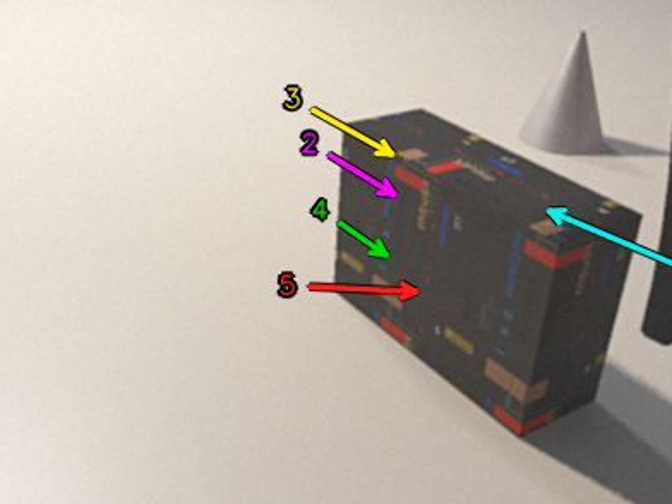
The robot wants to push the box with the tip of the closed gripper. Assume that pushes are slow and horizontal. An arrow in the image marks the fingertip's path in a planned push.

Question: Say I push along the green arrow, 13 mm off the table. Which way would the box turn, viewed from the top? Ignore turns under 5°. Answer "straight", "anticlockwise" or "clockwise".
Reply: straight

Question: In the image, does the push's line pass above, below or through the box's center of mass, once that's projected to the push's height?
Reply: Through it

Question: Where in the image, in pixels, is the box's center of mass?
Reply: (465, 258)

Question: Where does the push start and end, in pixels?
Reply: From (340, 223) to (385, 254)
